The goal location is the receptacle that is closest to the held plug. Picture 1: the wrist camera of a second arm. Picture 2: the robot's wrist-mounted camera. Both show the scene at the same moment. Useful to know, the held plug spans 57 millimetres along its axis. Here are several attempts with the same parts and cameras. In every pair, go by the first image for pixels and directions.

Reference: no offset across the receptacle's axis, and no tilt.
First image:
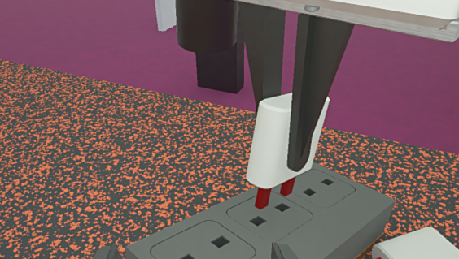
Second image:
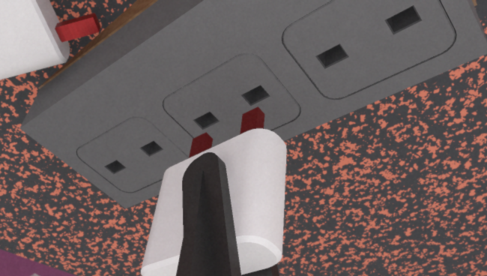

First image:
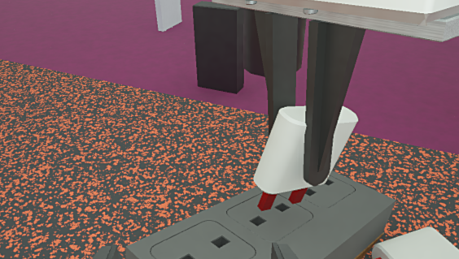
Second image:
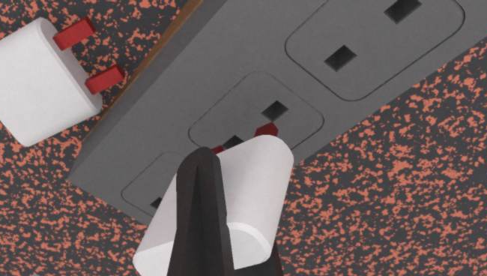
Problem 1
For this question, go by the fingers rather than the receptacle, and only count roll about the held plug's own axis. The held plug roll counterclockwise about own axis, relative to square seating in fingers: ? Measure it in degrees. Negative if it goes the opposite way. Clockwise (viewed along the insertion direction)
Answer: 0

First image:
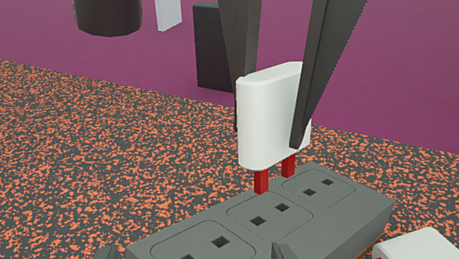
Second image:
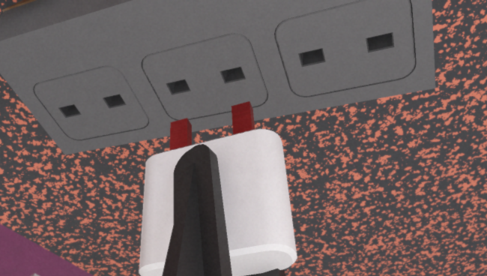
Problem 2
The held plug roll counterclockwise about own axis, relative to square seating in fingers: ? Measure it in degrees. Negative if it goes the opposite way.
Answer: -19

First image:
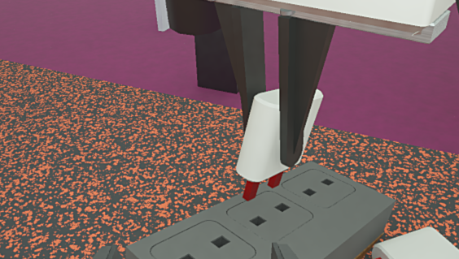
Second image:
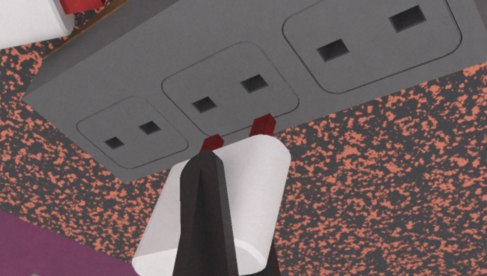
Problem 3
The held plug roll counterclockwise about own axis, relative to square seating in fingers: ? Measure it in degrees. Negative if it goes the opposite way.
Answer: 0
